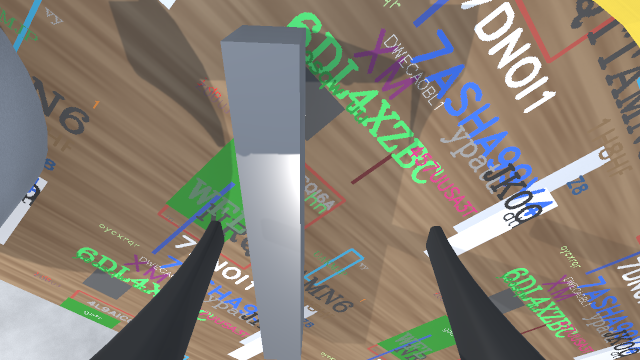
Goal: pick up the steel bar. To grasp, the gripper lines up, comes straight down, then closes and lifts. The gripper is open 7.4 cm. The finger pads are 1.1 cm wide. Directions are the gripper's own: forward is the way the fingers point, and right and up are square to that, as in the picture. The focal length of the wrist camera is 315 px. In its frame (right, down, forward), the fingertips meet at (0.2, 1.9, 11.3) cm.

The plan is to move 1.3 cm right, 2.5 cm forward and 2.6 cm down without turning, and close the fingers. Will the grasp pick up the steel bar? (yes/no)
no
